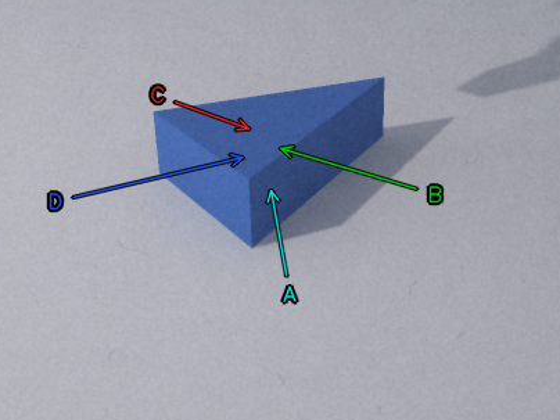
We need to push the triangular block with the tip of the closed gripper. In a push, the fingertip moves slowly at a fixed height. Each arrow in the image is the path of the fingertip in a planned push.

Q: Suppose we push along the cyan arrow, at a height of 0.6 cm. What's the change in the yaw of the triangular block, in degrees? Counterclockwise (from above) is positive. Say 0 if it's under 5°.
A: -10
